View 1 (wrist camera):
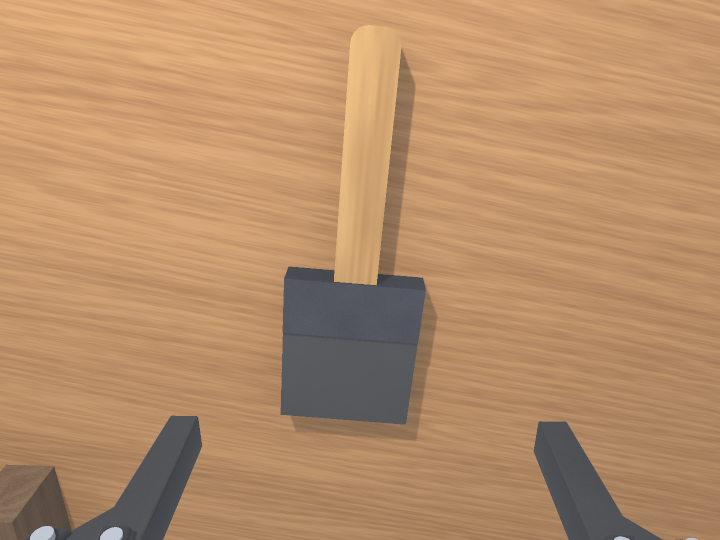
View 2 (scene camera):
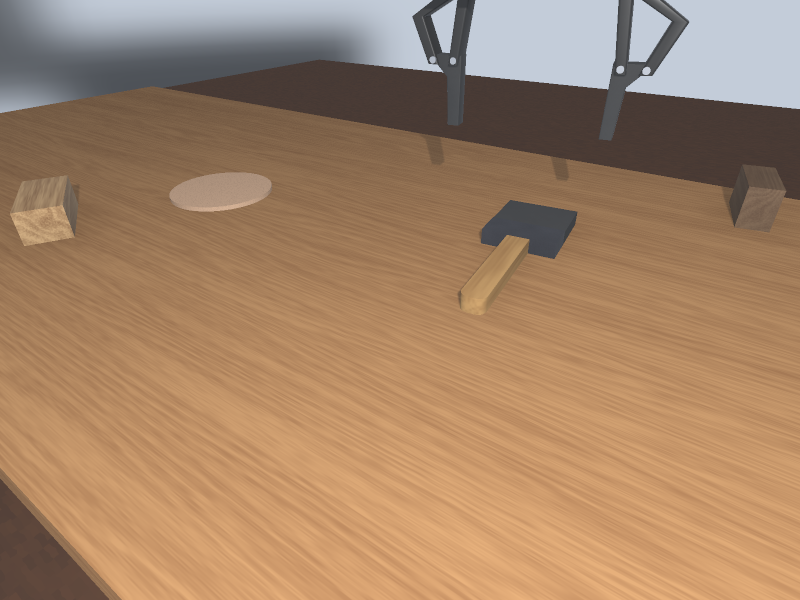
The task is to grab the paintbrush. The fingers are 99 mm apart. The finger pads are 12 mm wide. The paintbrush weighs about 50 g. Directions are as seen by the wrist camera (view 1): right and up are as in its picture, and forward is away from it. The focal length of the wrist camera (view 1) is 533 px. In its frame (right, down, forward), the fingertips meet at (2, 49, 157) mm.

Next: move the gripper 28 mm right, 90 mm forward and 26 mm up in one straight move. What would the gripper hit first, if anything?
The paintbrush

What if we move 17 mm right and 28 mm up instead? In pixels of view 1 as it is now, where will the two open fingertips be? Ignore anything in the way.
(257, 336) and (594, 341)

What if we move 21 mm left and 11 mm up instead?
(129, 393) and (464, 398)

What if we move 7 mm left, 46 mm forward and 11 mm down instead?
(217, 423) and (477, 427)

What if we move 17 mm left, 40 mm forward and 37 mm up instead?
(185, 299) and (453, 302)
